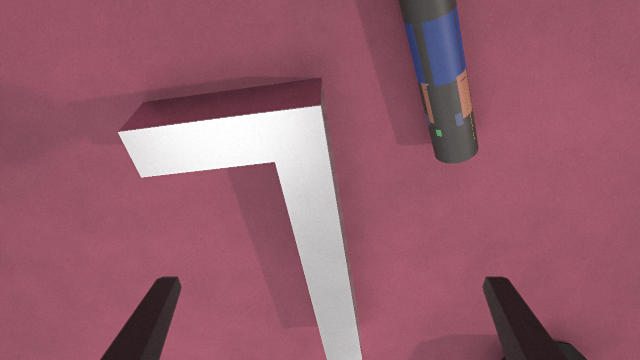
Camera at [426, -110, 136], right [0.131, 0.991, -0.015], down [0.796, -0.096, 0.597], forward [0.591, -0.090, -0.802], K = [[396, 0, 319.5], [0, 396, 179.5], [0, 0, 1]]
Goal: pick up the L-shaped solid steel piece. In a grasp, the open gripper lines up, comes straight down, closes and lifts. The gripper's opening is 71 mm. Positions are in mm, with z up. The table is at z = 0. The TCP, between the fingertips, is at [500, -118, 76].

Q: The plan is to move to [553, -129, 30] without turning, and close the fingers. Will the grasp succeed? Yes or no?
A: No

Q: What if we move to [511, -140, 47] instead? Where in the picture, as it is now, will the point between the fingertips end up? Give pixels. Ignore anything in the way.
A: [266, 234]

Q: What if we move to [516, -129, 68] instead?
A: [299, 296]

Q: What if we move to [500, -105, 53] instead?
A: [379, 210]

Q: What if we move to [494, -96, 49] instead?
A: [409, 180]
